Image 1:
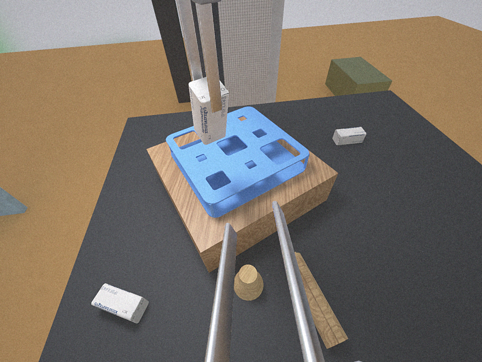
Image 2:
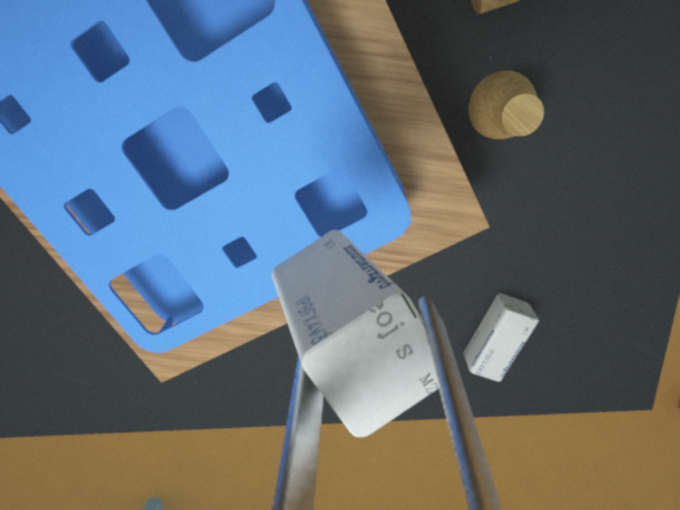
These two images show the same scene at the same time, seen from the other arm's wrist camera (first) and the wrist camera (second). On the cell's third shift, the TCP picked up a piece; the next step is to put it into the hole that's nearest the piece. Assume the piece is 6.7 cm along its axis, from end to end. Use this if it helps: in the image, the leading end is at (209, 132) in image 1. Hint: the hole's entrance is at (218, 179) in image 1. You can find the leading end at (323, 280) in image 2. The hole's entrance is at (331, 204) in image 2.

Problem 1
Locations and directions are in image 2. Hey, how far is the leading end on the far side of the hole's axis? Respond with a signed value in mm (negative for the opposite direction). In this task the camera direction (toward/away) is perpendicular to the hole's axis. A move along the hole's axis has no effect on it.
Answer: 0.0

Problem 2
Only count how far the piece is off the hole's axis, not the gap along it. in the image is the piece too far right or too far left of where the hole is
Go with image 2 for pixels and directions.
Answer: too far right

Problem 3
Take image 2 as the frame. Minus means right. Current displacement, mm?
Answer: -1.2 mm
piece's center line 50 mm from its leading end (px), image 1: (209, 101)
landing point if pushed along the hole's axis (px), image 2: (333, 204)
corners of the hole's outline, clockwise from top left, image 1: (204, 177), (222, 169), (232, 182), (213, 191)

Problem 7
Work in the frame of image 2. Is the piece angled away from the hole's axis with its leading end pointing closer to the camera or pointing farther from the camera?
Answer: farther

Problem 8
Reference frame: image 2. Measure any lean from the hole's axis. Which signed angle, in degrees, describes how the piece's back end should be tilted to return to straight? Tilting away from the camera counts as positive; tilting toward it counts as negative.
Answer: +10°
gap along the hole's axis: 90.6 mm
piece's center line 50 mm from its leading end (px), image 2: (361, 338)

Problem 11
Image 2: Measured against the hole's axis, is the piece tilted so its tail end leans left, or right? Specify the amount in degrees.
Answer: right, 14 degrees

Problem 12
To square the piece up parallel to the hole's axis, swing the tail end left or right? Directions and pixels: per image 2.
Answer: left
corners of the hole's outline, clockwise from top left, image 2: (291, 193), (342, 165), (370, 215), (320, 240)
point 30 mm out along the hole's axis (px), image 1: (215, 166)
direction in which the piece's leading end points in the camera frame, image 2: [-0.24, -0.29, 0.93]
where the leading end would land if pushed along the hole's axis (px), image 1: (218, 180)
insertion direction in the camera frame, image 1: [0.04, 0.66, 0.75]

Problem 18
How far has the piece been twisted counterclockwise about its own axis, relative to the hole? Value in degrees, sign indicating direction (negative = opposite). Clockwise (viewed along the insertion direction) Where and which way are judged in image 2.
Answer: 0
